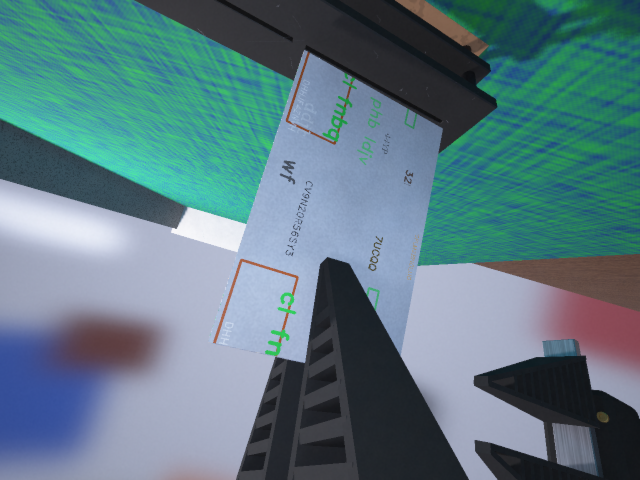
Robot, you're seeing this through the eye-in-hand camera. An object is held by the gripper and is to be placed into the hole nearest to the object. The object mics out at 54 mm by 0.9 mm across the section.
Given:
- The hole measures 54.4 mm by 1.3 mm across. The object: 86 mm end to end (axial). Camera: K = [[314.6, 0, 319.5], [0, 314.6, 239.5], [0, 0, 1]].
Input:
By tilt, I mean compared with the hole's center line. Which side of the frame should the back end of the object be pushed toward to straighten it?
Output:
Right
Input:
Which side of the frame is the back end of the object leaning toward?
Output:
Left
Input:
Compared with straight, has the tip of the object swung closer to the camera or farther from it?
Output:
closer
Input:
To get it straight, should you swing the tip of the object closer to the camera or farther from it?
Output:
farther
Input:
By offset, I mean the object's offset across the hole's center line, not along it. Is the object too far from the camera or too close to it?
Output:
Too close to the camera, by 1 mm.
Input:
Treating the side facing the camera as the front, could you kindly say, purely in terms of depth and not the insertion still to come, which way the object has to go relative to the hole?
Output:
Toward the back
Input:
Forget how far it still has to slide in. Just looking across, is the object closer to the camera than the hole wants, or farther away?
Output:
closer
